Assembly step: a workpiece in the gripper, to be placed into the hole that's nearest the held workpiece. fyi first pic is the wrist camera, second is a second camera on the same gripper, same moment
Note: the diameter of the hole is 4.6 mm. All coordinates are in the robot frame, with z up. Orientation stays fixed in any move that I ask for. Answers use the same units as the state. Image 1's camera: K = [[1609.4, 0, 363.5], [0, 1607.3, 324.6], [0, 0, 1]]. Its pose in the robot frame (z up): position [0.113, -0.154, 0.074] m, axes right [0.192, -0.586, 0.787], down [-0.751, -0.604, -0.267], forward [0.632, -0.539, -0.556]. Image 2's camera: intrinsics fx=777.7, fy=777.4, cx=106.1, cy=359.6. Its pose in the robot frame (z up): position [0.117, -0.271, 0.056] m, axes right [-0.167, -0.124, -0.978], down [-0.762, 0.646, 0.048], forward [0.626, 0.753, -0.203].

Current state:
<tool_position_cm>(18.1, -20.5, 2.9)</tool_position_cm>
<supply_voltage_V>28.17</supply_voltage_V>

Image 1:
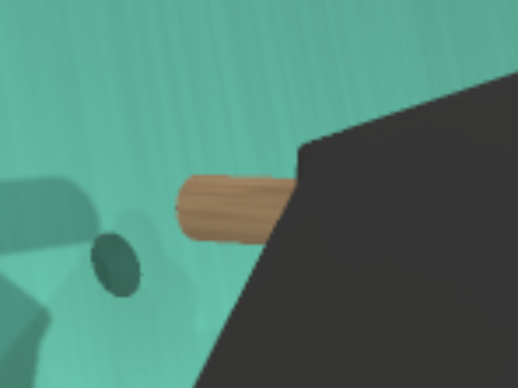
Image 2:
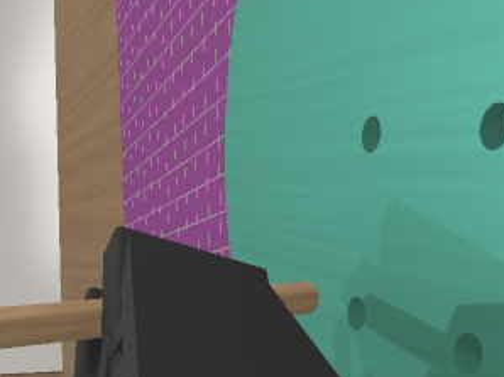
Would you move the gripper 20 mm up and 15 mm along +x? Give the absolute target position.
(19.6, -20.5, 4.9)
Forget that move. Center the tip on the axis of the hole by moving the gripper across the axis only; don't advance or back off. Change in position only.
(-0.3, 0.0, 0.0)
